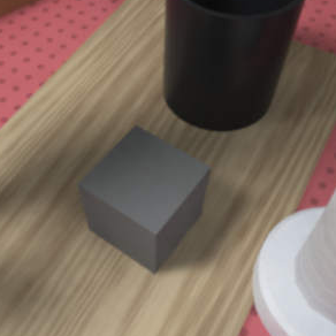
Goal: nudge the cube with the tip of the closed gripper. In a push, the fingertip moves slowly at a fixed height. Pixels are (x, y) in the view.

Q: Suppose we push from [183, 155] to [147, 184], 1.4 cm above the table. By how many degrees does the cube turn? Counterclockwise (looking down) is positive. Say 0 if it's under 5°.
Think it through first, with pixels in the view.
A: In the view, it goes mostly left.
The center of mass is at [145, 200]. Projected to the push's height, it's at [145, 210].
The push's line passes above the center of mass.
Pushing left, above the center of mass, turns it counterclockwise.
Answer: 9
